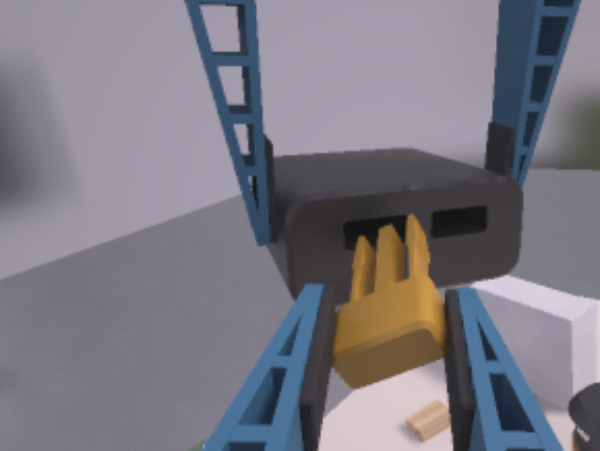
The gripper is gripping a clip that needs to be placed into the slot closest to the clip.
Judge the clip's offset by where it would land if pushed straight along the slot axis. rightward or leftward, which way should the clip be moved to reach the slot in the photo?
leftward

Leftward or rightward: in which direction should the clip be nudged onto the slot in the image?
Leftward

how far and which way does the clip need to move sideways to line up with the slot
1.1 mm left

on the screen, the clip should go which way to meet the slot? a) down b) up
a

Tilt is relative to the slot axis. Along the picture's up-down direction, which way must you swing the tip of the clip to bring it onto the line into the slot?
Downward

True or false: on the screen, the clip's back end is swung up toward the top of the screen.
False

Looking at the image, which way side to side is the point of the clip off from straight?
Right

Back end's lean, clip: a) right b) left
b

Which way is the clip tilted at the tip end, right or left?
Right

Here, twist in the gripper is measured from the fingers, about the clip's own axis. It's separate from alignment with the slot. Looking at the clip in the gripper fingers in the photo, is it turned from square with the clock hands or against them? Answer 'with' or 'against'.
against

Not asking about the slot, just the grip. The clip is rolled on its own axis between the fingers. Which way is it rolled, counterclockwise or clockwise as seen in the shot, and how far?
Counterclockwise, 29°

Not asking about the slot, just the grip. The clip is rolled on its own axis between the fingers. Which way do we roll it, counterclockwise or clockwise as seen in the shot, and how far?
Clockwise, 29°

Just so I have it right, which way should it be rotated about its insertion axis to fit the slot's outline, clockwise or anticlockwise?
Clockwise

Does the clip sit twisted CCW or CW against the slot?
It sits twisted 29° CCW.
